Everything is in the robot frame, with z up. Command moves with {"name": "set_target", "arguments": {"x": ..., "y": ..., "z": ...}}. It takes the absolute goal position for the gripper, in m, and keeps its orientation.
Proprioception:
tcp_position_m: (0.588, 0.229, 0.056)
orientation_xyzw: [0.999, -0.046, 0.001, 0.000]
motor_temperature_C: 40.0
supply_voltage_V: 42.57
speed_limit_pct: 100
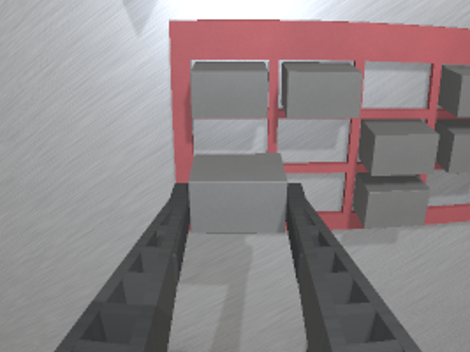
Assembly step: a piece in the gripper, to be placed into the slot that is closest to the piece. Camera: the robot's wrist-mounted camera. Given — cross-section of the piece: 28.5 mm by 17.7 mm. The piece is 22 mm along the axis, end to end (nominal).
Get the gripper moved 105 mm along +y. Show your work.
Now at (0.588, 0.229, 0.056)
Move by (0.000, 0.105, 0.000)
x: 0.588 + 0.000 = 0.588
y: 0.229 + 0.105 = 0.334
z: 0.056 + 0.000 = 0.056
Answer: {"name": "set_target", "arguments": {"x": 0.588, "y": 0.334, "z": 0.056}}
